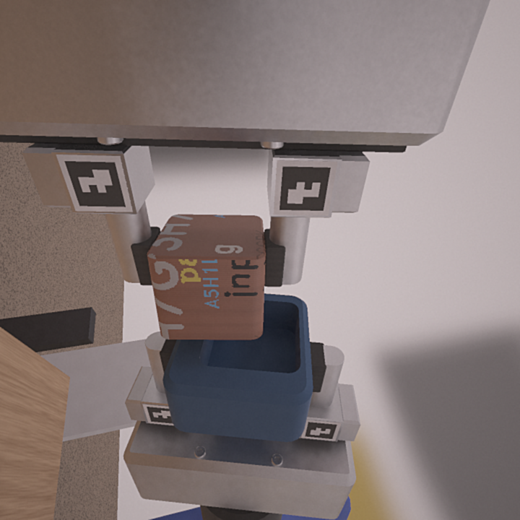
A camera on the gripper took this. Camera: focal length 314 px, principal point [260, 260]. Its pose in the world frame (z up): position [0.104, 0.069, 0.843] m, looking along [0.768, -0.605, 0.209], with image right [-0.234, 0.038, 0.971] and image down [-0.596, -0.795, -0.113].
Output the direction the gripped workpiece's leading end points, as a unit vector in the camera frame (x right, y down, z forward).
[-0.03, 0.88, 0.48]
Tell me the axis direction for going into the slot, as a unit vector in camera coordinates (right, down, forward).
[-0.03, 0.82, 0.57]
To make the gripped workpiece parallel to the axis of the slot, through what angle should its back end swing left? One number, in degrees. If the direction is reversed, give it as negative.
0
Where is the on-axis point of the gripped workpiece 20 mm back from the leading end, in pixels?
[213, 263]
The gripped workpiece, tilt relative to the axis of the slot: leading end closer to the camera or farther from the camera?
Closer
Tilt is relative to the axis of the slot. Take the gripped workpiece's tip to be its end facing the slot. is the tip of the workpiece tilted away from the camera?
no
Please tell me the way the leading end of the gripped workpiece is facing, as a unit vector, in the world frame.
[-0.15, -0.99, -0.02]
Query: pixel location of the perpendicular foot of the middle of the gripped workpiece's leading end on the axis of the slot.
[253, 315]
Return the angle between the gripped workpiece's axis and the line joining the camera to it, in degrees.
53
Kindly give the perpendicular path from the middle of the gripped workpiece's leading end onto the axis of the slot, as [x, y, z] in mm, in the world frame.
[-6.3, 0.2, 13.5]
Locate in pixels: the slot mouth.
[253, 330]
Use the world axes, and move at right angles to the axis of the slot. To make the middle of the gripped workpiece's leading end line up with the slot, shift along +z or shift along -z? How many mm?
13.5 mm +z
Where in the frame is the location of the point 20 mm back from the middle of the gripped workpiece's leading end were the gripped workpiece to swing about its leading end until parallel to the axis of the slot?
[213, 266]
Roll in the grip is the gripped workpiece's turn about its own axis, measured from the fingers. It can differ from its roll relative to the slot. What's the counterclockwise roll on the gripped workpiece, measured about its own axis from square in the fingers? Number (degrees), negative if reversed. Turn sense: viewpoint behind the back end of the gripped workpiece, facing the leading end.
0
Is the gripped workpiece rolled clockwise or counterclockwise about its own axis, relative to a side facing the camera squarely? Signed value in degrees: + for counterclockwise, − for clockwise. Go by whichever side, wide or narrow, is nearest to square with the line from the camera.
-7
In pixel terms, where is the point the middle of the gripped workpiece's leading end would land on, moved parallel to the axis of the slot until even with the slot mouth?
[216, 324]
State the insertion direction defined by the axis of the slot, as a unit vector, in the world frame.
[-0.05, -1.00, -0.01]
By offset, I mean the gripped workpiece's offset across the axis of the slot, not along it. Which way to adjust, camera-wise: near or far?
Near.
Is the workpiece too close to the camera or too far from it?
Too far
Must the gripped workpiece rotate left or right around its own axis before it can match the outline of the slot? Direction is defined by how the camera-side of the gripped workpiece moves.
Left
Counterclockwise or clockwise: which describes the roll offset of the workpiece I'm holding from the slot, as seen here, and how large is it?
Counterclockwise, 6°.
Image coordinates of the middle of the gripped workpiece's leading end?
[215, 308]
